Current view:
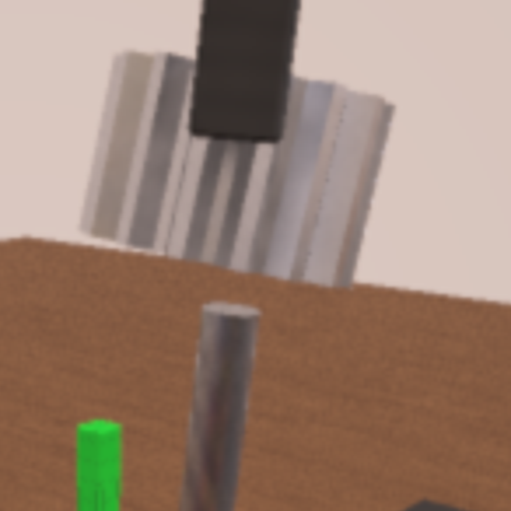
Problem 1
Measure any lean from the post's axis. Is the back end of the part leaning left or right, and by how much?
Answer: Right, 6°
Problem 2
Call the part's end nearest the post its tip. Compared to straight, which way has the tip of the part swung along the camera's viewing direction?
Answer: Toward the camera
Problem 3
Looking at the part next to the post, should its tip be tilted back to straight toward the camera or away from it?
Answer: Its tip should be tilted back away from the camera.
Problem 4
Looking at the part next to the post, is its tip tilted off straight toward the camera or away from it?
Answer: Its tip is tilted off toward the camera.
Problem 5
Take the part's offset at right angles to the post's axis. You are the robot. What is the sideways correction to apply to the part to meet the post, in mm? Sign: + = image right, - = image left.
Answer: +2.3 mm
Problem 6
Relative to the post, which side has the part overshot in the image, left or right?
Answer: Left
